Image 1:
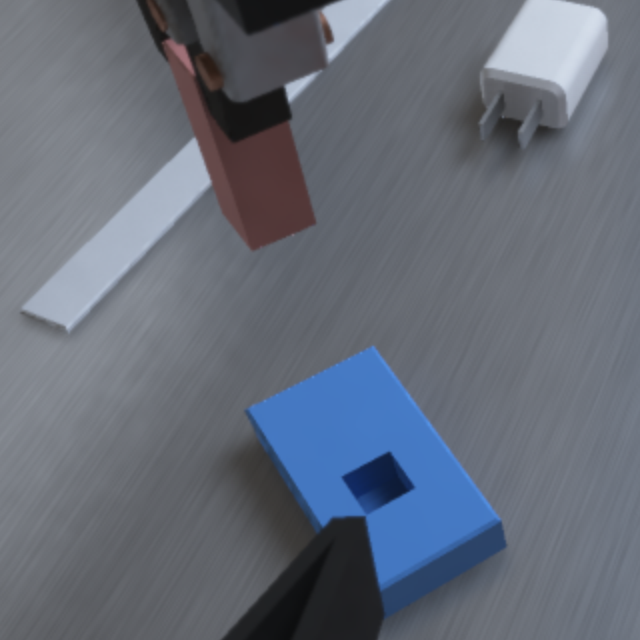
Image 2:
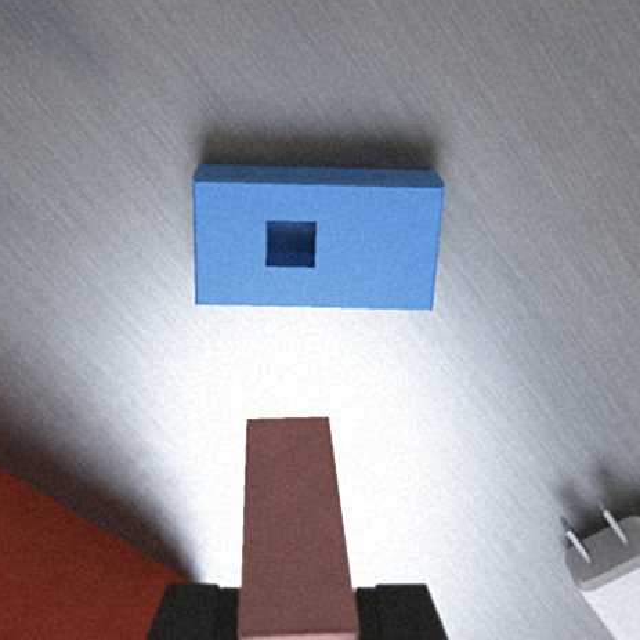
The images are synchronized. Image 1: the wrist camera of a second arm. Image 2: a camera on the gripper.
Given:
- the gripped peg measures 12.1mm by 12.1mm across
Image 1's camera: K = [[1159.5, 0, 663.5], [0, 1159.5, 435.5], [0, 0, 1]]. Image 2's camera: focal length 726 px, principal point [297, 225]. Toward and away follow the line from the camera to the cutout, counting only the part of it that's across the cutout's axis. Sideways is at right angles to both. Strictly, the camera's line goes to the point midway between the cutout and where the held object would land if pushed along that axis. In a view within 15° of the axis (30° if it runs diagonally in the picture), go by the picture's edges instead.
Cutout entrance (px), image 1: [378, 482]
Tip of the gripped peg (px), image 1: [269, 220]
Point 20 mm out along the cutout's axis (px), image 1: [361, 434]
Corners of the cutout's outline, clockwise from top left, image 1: [341, 476], [389, 450], [415, 488], [366, 515]
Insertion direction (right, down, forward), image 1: [-0.01, 0.57, 0.82]
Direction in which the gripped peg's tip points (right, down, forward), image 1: [-0.03, 0.62, 0.78]
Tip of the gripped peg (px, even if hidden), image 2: [287, 448]
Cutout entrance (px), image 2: [290, 244]
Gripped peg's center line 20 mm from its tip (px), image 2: [293, 559]
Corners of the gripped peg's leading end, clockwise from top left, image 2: [248, 417], [327, 415], [325, 477], [250, 479]
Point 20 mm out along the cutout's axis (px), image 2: [290, 275]
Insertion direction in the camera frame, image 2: [0.00, -0.34, 0.94]
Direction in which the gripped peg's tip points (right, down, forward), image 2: [-0.04, -0.39, 0.92]
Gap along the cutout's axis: 87.8 mm
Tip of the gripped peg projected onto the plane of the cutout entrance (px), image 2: [291, 236]
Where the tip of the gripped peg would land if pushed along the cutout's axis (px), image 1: [369, 486]
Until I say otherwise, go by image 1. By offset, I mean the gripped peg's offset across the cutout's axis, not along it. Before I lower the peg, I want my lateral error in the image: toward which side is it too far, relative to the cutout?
The left.
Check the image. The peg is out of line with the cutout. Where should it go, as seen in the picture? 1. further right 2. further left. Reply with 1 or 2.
1
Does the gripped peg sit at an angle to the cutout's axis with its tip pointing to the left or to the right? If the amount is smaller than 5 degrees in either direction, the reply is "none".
none
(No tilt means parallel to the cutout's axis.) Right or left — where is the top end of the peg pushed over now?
It is pushed over to the right.
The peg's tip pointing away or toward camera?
toward
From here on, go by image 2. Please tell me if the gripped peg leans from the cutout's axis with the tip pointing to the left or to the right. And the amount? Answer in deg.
3 degrees left
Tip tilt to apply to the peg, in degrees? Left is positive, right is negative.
-3°
